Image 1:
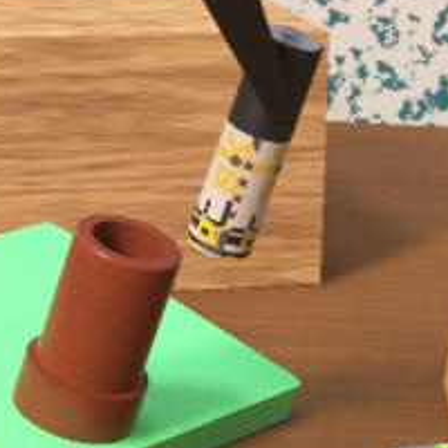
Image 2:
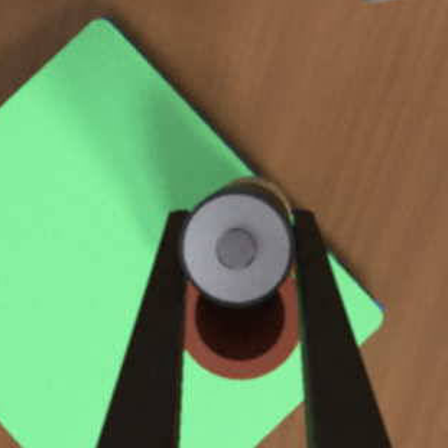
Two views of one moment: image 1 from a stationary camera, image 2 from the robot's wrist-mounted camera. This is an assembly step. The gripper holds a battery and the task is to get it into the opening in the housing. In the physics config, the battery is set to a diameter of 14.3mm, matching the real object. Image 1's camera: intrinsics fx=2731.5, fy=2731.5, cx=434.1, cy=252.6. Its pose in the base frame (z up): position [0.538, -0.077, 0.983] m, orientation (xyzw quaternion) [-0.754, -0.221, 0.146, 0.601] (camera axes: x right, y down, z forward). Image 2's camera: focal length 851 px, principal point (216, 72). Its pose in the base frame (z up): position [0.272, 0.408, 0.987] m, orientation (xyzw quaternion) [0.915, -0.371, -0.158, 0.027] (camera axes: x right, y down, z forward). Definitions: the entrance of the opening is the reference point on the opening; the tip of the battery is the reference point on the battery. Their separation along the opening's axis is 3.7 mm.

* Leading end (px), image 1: (217, 246)
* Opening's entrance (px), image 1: (129, 240)
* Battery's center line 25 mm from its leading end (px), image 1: (254, 143)
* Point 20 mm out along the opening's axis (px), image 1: (157, 158)
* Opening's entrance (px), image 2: (239, 314)
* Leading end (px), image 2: (250, 215)
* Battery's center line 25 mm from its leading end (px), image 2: (245, 228)
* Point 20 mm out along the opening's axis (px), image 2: (239, 342)
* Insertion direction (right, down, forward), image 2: [0.03, 0.07, 1.00]
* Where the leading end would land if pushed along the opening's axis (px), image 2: (250, 213)
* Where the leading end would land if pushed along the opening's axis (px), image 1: (212, 261)
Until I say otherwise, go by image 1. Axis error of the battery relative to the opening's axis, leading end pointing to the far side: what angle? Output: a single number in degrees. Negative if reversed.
-3.0
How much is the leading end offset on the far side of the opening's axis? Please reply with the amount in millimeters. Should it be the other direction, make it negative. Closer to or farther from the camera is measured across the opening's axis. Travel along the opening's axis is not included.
+3.3
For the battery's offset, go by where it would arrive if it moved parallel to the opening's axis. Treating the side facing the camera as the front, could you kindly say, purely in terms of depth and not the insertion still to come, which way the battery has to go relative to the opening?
Toward the front
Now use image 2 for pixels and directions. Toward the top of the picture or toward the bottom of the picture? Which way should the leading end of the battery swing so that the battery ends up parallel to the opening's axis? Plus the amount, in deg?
1.2° up
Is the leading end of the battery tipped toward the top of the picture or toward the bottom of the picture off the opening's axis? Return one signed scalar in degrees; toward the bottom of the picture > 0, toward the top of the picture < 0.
+1.2
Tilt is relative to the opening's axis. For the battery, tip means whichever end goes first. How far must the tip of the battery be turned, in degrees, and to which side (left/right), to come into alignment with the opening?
2.8 degrees, left
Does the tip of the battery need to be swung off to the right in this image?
No.
